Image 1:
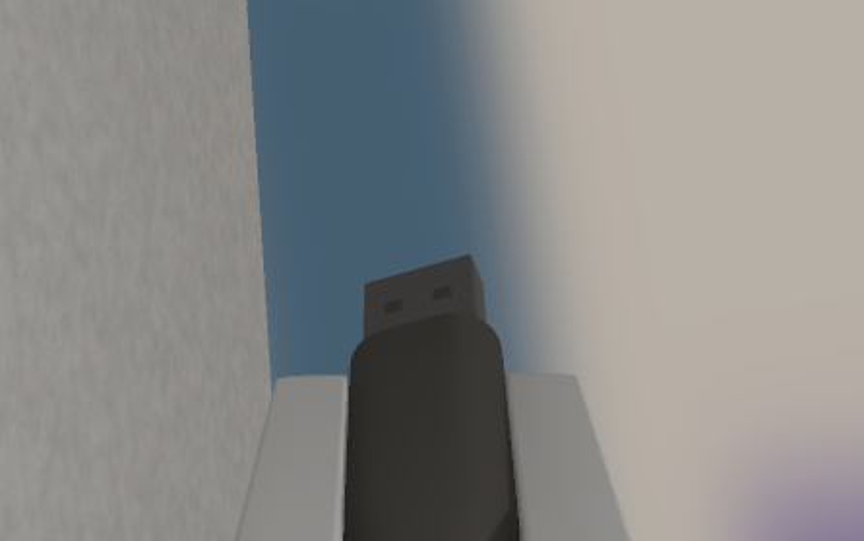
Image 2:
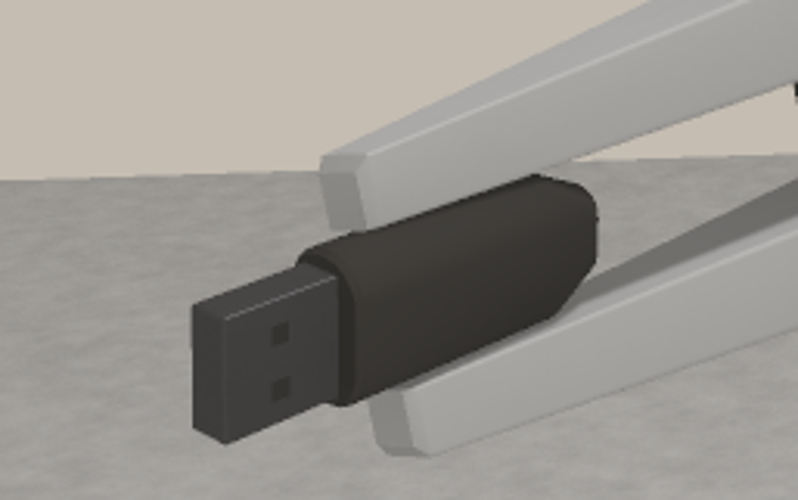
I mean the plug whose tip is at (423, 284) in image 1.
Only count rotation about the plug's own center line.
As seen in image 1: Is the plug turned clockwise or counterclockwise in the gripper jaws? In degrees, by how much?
18 degrees counterclockwise

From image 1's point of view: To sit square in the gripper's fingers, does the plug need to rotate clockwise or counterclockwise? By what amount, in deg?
18 degrees clockwise

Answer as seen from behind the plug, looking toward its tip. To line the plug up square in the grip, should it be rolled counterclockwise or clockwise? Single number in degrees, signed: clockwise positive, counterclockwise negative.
18
